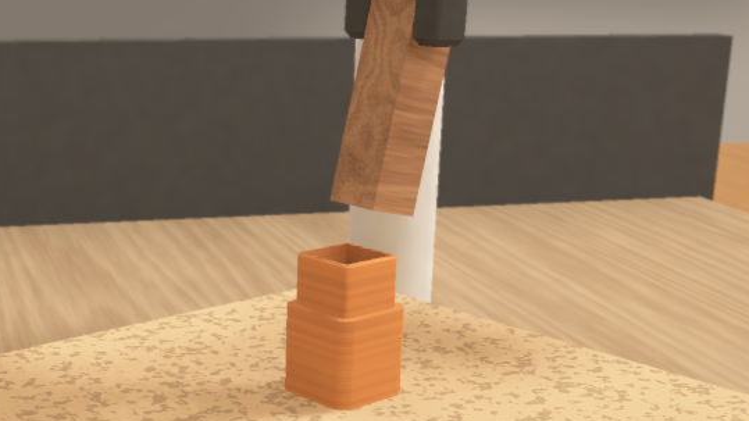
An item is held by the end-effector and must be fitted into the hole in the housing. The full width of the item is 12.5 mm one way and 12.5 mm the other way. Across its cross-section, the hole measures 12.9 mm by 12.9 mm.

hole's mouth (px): [347, 254]
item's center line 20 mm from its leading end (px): [391, 113]
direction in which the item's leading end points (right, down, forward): [-0.20, 0.97, 0.16]
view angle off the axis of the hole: 76°
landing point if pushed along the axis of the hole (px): [369, 251]

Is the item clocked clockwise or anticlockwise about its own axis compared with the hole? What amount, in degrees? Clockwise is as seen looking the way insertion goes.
0°

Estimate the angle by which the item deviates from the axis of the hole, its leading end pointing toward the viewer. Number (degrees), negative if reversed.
9

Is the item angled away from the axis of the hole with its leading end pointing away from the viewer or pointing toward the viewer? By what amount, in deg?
9° toward

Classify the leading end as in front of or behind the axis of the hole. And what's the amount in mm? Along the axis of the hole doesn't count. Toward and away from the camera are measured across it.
3 mm behind
